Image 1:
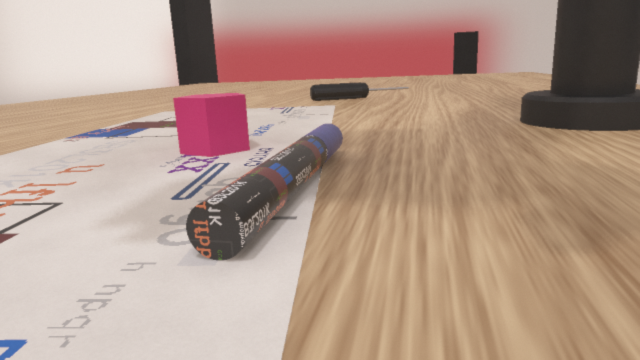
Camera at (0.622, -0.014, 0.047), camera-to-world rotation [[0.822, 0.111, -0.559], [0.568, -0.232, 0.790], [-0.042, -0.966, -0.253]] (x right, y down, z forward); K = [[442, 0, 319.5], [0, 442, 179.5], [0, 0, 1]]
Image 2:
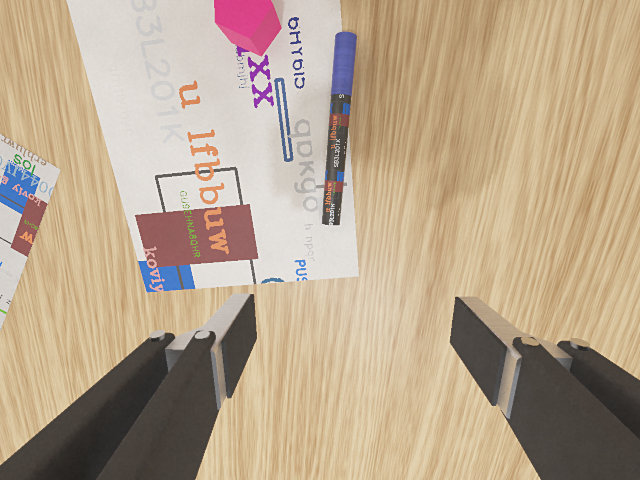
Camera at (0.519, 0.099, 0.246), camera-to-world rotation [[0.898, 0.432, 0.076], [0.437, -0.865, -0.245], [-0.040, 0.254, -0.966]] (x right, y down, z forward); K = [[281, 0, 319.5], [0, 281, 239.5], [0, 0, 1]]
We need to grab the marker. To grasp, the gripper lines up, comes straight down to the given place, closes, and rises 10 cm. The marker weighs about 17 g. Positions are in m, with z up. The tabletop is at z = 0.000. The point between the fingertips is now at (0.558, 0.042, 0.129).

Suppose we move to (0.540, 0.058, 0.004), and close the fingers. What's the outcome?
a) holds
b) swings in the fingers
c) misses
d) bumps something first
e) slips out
a
